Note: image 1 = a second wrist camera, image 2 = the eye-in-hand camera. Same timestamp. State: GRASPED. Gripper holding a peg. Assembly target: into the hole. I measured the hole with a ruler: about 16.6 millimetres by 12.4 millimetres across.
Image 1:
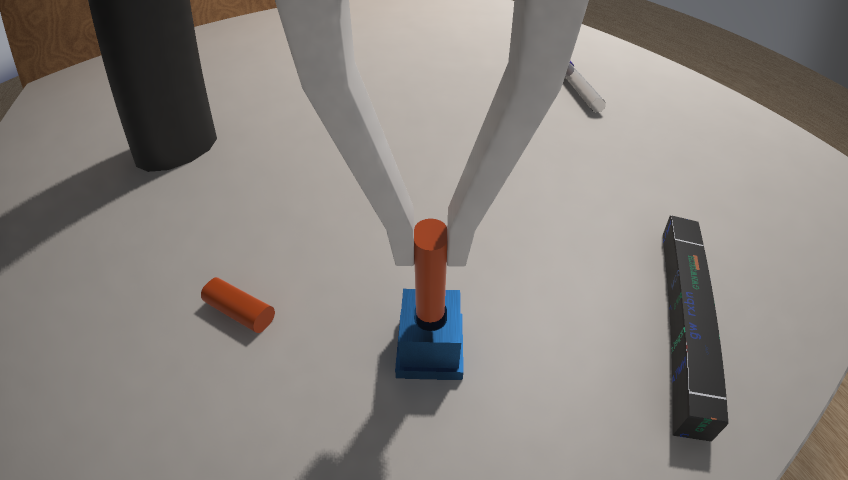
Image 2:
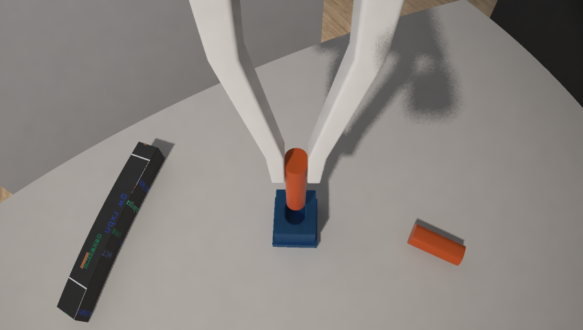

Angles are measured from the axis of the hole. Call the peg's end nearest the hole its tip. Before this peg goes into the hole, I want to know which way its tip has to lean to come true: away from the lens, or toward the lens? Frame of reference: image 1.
Toward the lens

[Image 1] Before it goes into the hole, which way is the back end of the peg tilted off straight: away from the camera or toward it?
The back end is tilted 4.4° toward the camera.

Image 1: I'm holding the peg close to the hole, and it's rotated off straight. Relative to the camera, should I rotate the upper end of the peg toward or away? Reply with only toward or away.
away

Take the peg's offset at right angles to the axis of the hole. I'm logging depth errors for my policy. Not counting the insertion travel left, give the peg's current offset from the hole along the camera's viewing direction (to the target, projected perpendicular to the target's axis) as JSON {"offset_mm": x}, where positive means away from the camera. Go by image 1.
{"offset_mm": -4.4}

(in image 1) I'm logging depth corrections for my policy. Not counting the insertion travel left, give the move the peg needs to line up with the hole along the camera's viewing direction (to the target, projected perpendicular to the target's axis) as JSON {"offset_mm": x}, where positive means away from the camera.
{"offset_mm": 4.4}
